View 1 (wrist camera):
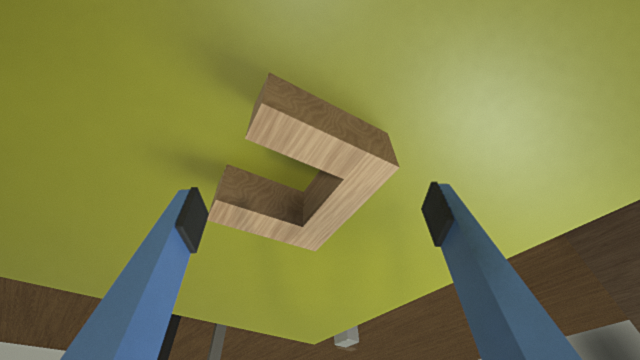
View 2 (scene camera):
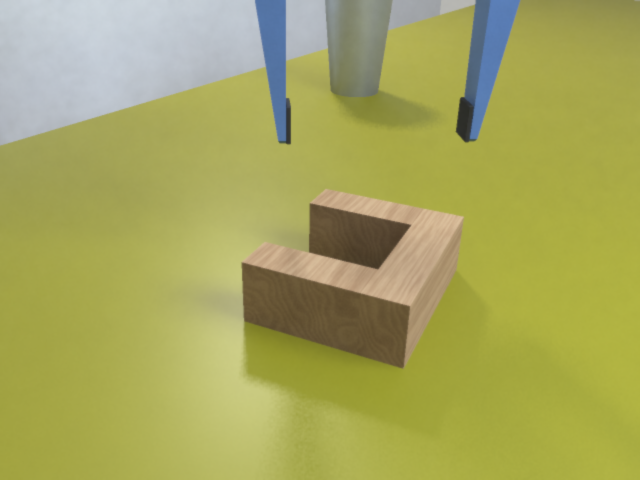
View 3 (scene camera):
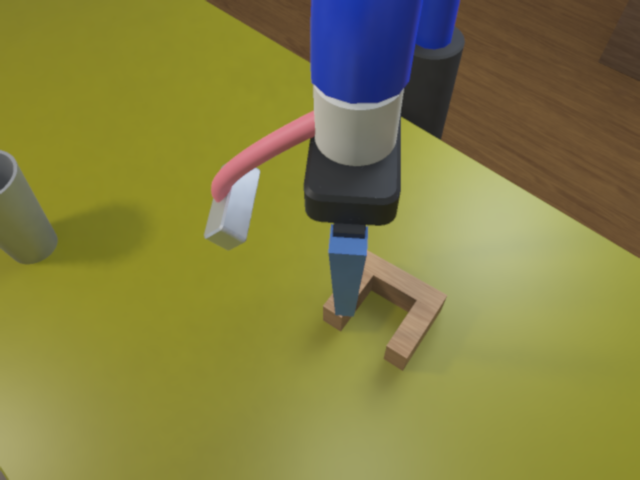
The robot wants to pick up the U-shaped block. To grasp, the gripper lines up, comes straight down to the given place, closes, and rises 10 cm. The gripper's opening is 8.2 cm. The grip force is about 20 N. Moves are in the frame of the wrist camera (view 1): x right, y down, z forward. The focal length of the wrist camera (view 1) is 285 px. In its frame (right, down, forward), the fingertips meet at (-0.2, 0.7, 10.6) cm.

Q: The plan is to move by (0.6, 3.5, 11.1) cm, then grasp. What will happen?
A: The fingers miss it, and close on air.

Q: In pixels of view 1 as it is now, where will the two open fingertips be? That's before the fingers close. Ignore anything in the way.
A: (271, 236) and (379, 233)
